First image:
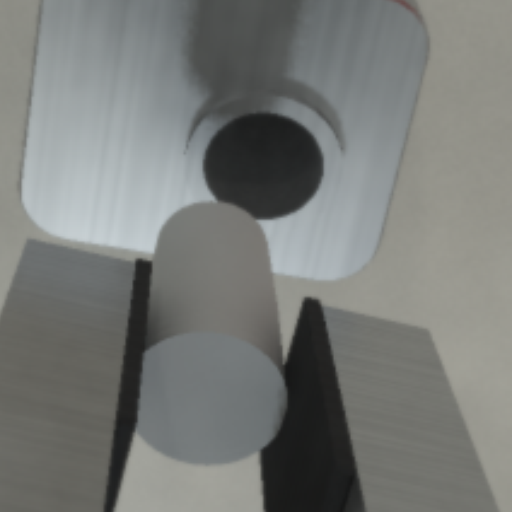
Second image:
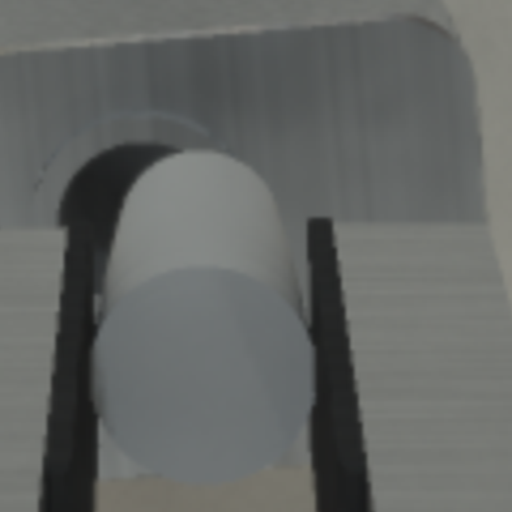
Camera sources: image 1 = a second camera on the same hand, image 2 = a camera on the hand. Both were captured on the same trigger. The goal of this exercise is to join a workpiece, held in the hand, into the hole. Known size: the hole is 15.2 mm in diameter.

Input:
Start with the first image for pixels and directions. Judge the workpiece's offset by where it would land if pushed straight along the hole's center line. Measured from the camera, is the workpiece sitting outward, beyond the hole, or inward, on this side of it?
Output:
Outward
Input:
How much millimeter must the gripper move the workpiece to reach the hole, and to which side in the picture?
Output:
6 mm to the right
